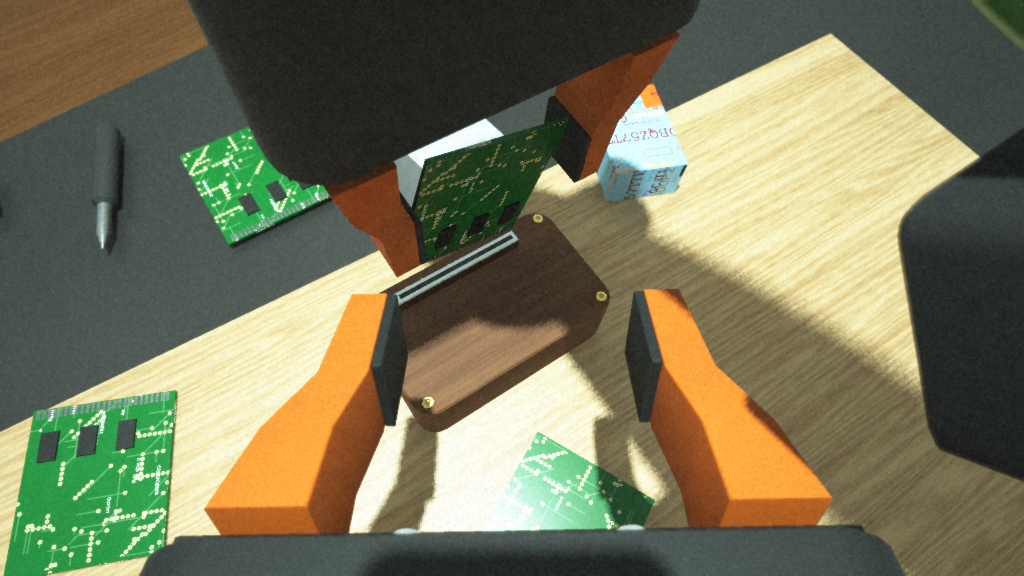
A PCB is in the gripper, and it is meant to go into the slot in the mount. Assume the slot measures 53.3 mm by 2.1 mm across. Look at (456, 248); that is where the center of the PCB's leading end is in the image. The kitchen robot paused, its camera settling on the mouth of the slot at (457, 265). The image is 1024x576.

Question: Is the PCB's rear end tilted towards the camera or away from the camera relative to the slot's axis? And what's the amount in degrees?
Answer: 1° away

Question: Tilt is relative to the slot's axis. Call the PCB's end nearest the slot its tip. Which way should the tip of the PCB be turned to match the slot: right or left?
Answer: Right

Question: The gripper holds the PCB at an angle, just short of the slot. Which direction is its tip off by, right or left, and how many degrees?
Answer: Left, 15 degrees

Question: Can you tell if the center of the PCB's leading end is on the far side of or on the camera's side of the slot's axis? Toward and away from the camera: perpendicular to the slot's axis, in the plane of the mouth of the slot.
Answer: camera's side

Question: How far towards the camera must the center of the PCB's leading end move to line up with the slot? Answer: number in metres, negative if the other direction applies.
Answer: -0.001

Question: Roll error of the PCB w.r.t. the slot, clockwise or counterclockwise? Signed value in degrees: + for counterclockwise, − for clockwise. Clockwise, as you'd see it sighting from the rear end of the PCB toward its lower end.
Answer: 0

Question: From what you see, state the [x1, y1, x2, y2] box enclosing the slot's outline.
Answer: [398, 234, 513, 298]

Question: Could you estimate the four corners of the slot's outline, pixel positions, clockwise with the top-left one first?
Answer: (398, 295), (510, 234), (513, 238), (401, 298)

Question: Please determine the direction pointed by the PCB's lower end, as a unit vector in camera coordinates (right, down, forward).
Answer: [-0.31, 0.47, 0.83]

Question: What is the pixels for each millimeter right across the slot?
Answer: 2.5

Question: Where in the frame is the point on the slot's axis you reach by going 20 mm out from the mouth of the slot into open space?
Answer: (456, 239)

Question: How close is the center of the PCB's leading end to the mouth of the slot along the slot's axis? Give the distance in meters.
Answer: 0.015 m
